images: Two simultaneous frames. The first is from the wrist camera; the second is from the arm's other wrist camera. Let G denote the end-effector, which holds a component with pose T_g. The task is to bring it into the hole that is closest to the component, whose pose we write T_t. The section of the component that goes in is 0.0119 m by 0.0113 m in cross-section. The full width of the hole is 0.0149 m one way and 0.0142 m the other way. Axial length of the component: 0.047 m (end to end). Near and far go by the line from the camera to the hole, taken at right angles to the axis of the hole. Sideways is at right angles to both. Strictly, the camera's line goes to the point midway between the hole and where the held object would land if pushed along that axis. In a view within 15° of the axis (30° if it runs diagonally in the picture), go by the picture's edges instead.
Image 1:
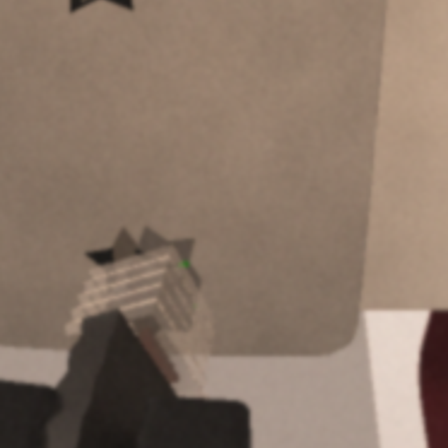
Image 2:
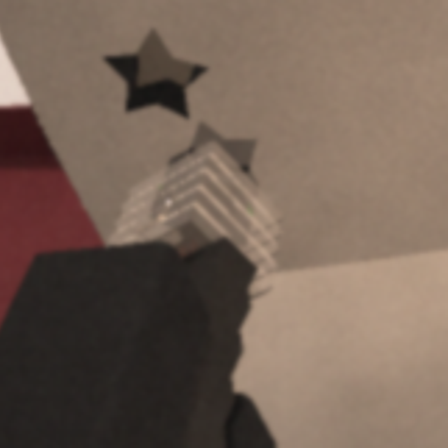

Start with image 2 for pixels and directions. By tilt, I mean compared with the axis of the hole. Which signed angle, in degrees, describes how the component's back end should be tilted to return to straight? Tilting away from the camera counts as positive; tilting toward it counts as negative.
+2°

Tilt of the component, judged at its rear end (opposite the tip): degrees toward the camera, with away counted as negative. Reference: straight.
2°

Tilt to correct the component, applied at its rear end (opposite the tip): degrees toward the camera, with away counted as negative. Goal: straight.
-2°

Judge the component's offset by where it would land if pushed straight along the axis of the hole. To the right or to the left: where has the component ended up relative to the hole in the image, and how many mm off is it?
To the right, 11.3 mm

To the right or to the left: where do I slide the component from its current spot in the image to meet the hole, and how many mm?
To the left, 11.3 mm

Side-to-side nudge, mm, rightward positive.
-11.3 mm

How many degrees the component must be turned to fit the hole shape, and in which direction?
22° clockwise

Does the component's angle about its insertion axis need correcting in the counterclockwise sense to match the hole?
No.

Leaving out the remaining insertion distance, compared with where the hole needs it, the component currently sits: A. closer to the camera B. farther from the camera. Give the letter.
B

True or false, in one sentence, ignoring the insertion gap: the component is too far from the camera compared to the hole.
True, it is too far from the camera.

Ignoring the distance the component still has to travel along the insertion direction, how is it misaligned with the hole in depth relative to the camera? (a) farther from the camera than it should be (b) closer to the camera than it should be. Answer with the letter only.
a
